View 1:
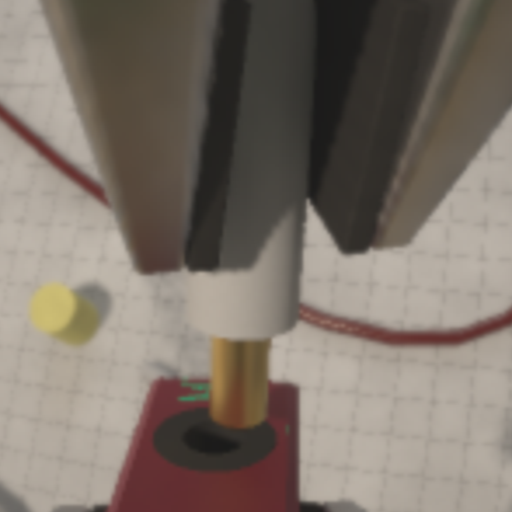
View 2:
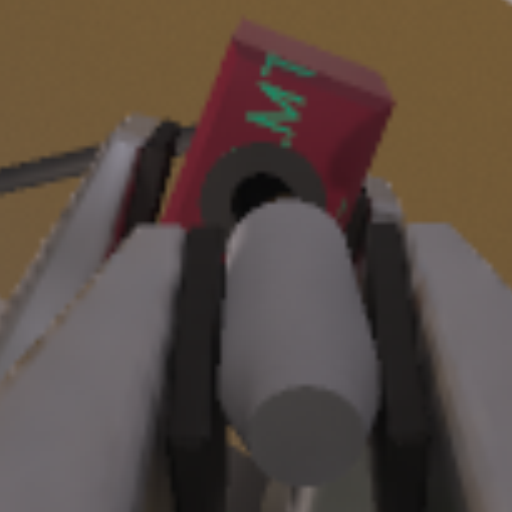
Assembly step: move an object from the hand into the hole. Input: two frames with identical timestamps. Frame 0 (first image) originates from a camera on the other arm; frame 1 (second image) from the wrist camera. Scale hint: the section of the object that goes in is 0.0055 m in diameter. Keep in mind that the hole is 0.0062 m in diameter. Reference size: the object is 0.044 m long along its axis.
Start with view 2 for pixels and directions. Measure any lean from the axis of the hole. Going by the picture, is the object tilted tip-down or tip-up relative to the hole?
tip-up
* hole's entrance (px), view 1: (214, 437)
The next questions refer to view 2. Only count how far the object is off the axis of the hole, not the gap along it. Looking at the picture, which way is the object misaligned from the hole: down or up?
Down
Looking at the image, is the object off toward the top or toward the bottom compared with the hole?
It's off toward the bottom of the image.
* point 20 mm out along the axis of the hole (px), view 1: (212, 241)
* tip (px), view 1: (237, 419)
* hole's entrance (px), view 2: (263, 204)
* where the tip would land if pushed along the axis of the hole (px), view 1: (237, 439)
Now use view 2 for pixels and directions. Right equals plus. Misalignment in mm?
2 mm
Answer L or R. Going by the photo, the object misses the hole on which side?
R
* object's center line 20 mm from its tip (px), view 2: (291, 294)
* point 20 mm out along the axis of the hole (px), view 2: (257, 265)
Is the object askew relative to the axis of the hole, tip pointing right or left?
left
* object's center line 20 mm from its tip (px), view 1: (246, 219)
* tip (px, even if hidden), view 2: (284, 221)
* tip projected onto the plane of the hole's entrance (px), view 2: (284, 215)
